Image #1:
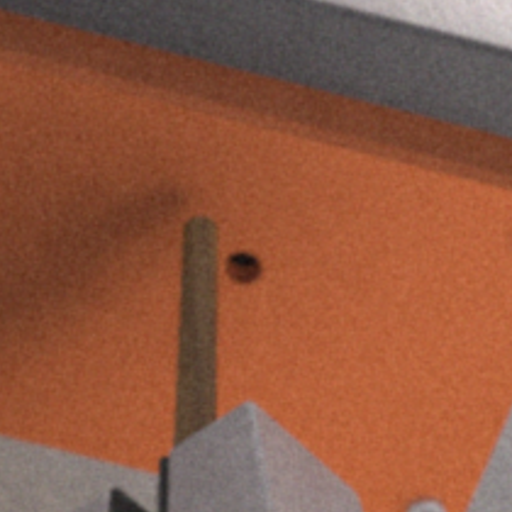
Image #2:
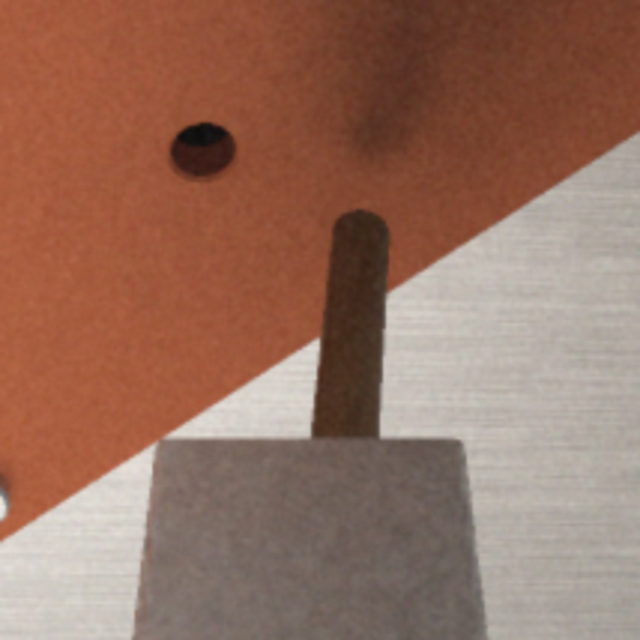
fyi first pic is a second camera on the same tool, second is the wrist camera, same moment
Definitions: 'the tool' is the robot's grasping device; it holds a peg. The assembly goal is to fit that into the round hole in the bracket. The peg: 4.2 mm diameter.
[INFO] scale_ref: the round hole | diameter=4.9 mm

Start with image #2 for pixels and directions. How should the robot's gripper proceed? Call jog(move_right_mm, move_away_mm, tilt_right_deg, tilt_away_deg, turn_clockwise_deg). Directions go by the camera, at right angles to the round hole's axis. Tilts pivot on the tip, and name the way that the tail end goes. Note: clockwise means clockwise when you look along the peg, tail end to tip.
jog(-10.5, -4.2, 10, 6, 0)
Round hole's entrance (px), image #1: (242, 269)
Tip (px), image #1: (200, 227)
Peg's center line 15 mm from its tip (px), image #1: (198, 324)
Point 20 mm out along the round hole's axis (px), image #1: (235, 371)
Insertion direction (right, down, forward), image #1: [0.08, -0.36, 0.93]
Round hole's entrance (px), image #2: (203, 152)
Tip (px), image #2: (361, 232)
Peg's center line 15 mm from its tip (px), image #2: (350, 367)
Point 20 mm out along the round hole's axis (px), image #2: (222, 340)
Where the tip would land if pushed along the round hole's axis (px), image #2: (348, 174)
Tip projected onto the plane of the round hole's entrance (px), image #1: (204, 198)
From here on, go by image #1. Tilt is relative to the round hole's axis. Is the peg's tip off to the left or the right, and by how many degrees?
The left, 4.2°
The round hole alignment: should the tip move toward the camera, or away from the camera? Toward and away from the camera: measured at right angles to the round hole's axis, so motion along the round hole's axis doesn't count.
Away
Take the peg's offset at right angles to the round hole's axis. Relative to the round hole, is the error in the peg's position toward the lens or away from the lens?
Toward the lens
